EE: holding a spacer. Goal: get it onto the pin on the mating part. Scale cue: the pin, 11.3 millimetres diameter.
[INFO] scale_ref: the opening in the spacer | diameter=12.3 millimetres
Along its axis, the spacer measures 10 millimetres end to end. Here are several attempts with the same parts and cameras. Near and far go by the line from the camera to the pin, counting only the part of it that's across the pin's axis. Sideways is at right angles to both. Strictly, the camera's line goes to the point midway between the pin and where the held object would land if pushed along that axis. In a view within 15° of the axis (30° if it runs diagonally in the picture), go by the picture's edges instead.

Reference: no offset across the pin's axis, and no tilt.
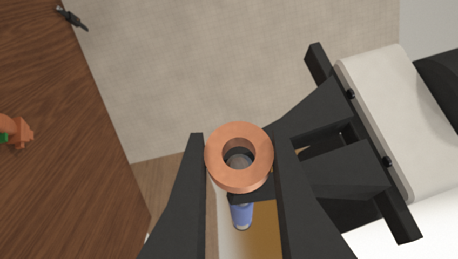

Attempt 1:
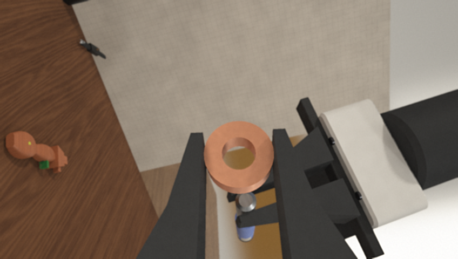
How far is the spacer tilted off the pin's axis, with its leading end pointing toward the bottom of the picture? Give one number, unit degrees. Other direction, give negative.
0

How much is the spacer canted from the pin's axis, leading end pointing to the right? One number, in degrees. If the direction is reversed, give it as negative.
0
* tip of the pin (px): (245, 200)
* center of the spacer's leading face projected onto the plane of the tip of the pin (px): (240, 194)
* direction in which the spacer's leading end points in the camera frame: [0.04, 0.37, 0.93]

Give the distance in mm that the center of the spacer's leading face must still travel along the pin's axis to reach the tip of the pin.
Hard to tell from nearly end-on: probably 53 to 75 mm. A look from the side would help.

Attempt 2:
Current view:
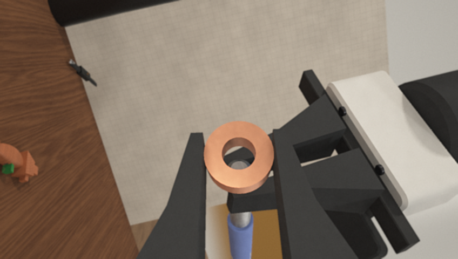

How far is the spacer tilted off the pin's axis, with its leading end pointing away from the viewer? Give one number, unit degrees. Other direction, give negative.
11

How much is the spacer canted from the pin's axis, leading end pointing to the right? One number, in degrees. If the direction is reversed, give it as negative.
0
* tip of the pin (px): (239, 168)
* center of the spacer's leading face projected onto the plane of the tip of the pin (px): (239, 177)
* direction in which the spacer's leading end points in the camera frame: [0.04, 0.37, 0.93]
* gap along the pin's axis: 14 mm

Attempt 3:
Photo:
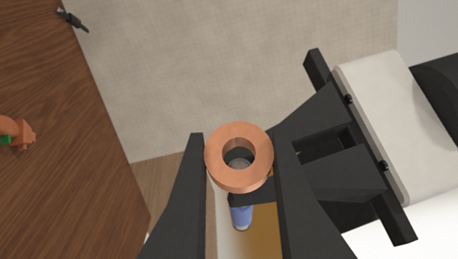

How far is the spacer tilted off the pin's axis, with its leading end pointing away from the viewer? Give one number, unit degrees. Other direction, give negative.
0

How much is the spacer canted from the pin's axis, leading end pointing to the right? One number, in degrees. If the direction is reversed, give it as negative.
0
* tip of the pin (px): (239, 169)
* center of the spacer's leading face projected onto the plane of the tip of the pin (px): (239, 168)
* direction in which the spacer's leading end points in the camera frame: [0.04, 0.37, 0.93]
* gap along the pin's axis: 11 mm

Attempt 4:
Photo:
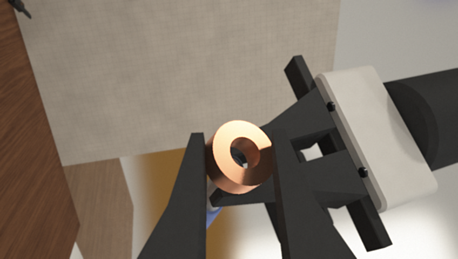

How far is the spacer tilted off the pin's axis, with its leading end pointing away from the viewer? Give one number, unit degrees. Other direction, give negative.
-10

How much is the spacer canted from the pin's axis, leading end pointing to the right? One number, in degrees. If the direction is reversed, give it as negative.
-12
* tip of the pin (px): (230, 166)
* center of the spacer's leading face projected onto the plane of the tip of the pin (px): (230, 166)
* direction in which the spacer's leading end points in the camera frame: [-0.42, 0.41, 0.81]
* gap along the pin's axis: 5 mm
